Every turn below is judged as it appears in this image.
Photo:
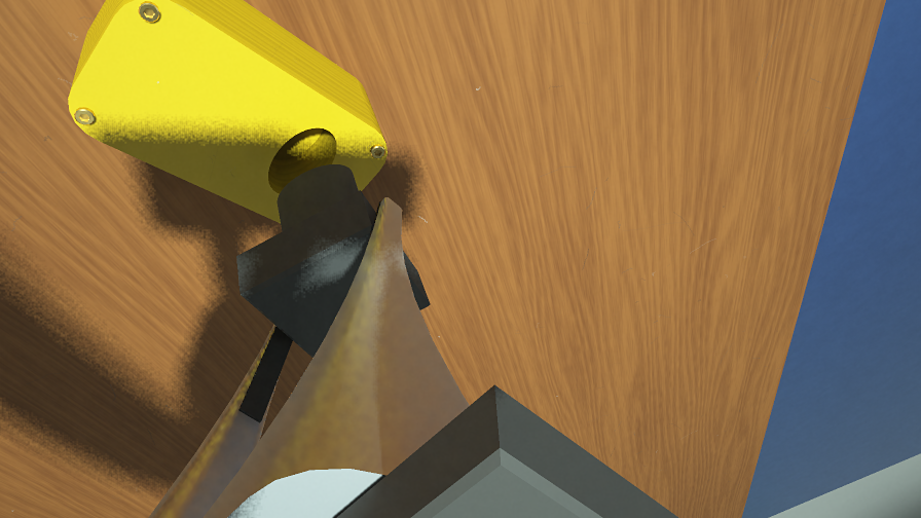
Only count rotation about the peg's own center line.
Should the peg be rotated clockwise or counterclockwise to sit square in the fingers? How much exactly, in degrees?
counterclockwise, 24 degrees
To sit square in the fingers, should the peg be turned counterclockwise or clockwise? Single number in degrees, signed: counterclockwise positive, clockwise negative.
24
